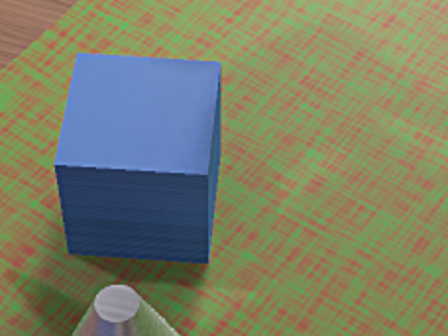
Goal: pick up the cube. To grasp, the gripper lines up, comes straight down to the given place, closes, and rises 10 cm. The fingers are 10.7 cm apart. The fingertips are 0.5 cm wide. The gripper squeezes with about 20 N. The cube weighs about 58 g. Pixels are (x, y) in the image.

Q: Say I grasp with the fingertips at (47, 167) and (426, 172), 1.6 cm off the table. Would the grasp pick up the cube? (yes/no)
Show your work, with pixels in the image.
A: Way in: clear.
The fingers overlap it by 2.5 cm from their tips.
Width at the pads: 3.9 cm
Once gripped, the pads press on it head-on.
Weight: about 58 g
Center of mass: (143, 159), 0.0 cm horizontally from the middle of where it's gripped
The pads can hold that.
Answer: yes
